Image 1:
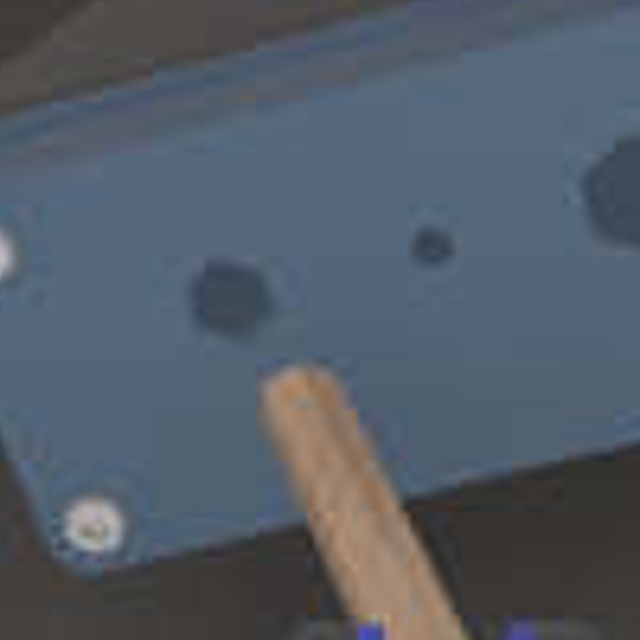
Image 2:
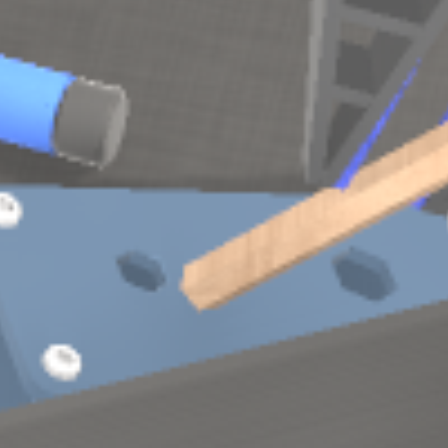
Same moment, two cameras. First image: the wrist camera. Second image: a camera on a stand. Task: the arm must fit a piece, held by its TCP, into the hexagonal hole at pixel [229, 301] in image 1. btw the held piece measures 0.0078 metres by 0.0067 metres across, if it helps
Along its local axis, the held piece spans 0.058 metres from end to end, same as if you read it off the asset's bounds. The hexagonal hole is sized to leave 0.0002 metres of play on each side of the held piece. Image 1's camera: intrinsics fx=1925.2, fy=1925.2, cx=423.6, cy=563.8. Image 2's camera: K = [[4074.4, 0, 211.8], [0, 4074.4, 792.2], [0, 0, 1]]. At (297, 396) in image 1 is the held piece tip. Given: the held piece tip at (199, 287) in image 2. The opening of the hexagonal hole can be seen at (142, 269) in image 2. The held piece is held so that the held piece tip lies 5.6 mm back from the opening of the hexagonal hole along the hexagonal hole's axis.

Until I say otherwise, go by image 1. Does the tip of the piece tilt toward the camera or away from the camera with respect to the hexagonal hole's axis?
Toward
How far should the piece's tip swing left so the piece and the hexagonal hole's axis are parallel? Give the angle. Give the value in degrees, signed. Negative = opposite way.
-22.1
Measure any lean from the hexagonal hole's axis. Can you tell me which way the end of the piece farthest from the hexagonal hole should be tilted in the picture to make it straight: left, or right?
Left
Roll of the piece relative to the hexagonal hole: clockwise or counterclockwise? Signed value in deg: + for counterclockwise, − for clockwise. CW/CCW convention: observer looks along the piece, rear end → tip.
-15.5
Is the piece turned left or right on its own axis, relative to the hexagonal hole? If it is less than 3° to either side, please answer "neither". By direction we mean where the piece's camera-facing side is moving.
Right
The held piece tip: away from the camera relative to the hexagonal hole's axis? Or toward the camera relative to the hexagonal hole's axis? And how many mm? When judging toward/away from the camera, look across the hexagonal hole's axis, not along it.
Away, 5.6 mm
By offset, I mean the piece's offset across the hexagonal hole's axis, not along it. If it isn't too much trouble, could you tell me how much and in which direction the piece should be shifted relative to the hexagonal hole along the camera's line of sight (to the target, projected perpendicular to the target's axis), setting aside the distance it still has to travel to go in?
5.6 mm toward the camera
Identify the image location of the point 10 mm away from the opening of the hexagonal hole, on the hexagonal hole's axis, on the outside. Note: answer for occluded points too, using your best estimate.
(219, 347)
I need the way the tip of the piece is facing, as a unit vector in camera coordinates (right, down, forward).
[-0.34, -0.67, 0.66]
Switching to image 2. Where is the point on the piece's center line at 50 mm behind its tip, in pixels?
(445, 154)
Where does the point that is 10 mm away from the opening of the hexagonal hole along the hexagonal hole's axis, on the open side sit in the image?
(167, 223)
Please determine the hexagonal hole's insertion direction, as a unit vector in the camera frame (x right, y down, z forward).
[-0.38, 0.58, 0.72]
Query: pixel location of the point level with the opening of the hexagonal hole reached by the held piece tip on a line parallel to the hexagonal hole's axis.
(185, 313)
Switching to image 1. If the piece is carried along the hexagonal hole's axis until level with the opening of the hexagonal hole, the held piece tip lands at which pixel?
(301, 369)
